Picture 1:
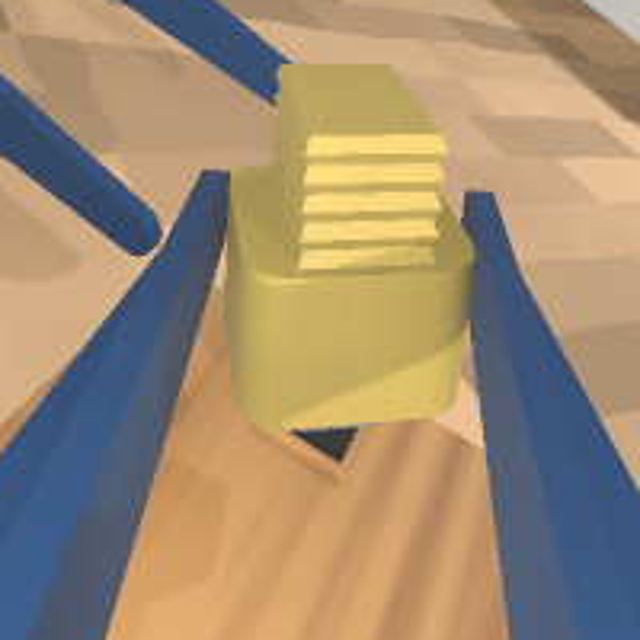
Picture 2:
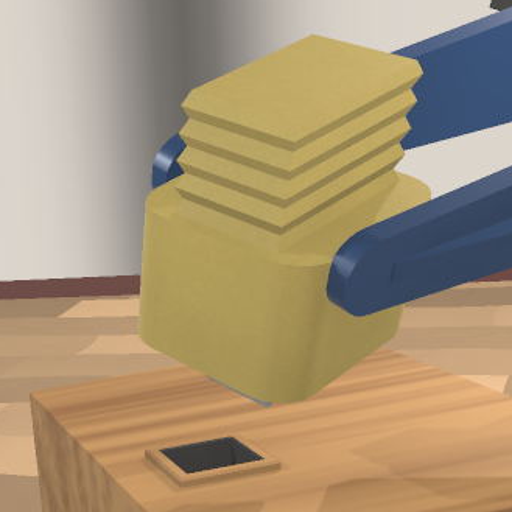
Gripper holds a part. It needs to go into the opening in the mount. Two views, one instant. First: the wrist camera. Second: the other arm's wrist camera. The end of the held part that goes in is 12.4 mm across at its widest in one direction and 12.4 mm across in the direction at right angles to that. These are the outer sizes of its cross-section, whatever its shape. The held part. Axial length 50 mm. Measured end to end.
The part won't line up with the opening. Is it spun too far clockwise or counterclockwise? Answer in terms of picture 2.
It's spun 29.7° too far counterclockwise.
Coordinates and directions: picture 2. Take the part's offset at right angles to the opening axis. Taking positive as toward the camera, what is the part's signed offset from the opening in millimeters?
-4.1 mm
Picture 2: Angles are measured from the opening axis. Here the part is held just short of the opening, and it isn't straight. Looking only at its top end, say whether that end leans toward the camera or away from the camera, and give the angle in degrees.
Toward the camera, 18.9°
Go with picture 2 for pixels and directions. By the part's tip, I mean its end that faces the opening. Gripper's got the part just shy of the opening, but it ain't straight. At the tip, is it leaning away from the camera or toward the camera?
Away
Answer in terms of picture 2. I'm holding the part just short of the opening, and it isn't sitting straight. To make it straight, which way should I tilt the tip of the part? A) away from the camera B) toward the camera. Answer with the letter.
B
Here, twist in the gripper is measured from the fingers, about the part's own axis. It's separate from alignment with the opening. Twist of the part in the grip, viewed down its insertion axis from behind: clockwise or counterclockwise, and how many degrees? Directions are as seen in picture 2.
Counterclockwise 13.2°
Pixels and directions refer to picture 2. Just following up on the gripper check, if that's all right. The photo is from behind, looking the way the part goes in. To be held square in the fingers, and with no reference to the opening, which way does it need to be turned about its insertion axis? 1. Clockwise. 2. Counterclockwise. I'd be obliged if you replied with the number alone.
1
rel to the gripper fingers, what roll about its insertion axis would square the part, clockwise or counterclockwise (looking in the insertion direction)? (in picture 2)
clockwise
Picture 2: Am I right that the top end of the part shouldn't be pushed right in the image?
Yes
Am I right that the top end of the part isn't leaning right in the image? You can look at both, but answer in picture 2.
No
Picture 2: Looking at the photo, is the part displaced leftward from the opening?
No
